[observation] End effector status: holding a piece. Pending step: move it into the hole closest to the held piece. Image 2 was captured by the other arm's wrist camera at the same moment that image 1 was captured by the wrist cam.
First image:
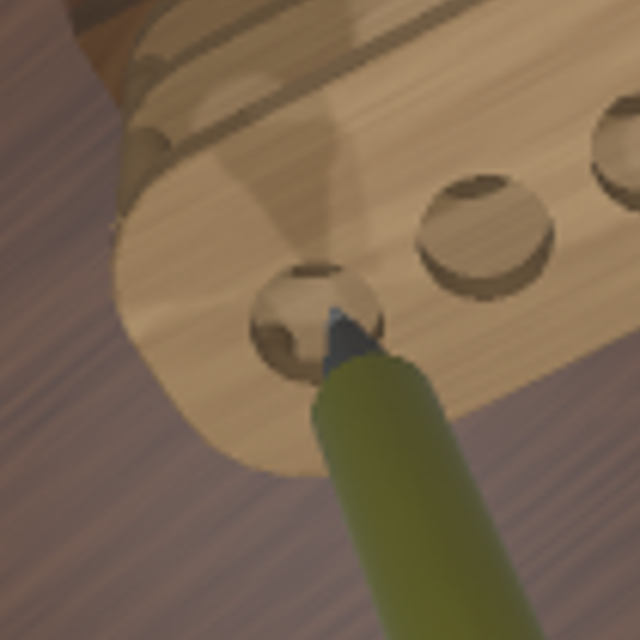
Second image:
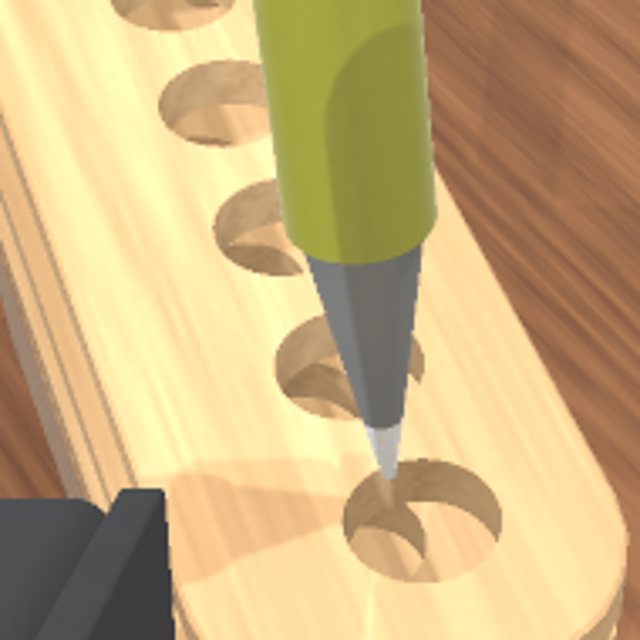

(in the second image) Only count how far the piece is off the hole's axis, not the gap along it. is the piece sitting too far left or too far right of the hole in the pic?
too far left
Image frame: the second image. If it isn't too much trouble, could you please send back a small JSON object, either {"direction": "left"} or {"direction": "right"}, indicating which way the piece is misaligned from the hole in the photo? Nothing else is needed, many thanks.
{"direction": "left"}
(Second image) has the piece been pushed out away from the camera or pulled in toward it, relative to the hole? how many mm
pushed out away from the camera, 2 mm
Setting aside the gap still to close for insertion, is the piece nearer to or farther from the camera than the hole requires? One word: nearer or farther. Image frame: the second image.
farther
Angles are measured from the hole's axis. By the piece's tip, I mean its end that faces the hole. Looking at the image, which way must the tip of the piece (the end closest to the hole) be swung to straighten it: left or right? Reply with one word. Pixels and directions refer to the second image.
left
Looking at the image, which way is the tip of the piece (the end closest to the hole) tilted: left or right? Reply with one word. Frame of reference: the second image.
right
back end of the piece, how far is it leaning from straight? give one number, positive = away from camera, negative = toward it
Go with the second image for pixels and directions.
+7°
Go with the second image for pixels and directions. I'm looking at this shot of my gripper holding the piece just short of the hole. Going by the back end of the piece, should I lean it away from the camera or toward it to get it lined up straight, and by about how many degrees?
Toward the camera, 7°
